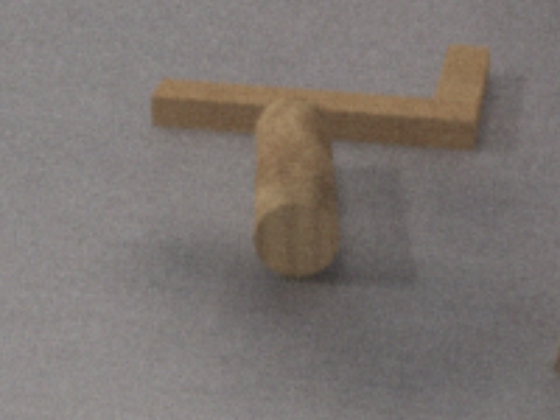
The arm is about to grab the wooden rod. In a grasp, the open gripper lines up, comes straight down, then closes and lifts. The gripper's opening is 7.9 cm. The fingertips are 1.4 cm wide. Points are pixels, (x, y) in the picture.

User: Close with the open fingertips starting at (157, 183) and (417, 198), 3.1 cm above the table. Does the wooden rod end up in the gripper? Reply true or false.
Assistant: false
